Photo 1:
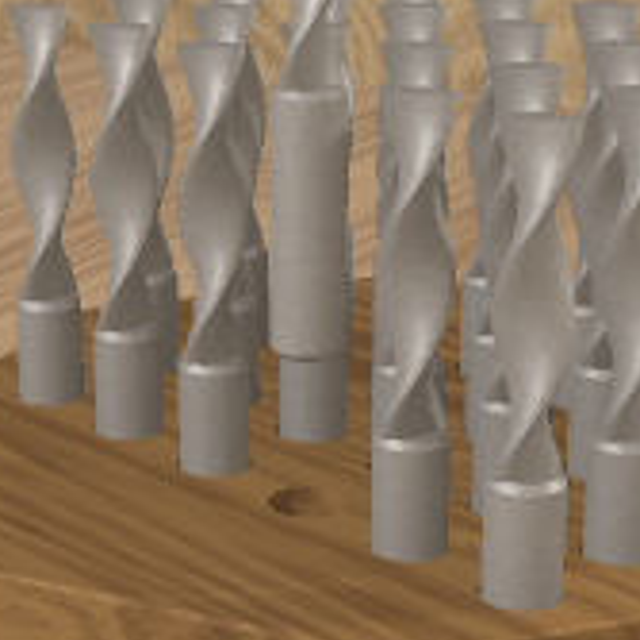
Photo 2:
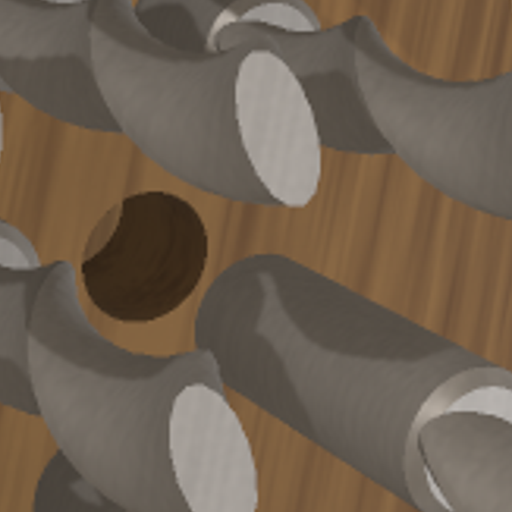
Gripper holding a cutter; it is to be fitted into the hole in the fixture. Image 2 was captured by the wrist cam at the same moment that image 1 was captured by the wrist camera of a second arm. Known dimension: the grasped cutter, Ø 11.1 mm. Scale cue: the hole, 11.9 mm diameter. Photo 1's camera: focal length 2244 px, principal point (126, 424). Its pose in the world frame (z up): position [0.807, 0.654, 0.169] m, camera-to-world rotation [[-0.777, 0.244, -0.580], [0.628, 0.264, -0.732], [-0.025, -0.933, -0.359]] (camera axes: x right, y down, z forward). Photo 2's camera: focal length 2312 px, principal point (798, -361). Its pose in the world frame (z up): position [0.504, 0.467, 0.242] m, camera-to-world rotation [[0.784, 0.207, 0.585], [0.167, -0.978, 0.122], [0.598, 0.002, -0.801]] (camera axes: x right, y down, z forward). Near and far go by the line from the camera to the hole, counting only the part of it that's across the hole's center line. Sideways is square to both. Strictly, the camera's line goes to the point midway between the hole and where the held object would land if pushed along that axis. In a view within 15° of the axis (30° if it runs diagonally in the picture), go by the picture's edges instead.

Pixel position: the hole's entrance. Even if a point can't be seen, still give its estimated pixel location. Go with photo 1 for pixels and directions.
(307, 502)
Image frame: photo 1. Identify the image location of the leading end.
(308, 351)
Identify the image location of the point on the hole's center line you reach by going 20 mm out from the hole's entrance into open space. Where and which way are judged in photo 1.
(308, 376)
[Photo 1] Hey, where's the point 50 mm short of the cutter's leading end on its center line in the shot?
(309, 9)
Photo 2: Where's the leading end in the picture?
(252, 317)
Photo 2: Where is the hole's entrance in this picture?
(145, 256)
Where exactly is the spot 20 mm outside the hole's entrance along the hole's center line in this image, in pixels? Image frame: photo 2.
(233, 307)
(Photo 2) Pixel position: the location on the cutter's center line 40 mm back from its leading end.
(486, 453)
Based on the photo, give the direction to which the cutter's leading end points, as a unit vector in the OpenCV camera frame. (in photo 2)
[-0.60, 0.00, 0.80]
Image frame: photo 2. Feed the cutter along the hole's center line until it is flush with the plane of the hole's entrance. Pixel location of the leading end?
(146, 256)
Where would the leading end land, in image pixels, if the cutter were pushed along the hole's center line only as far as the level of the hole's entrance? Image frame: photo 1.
(307, 502)
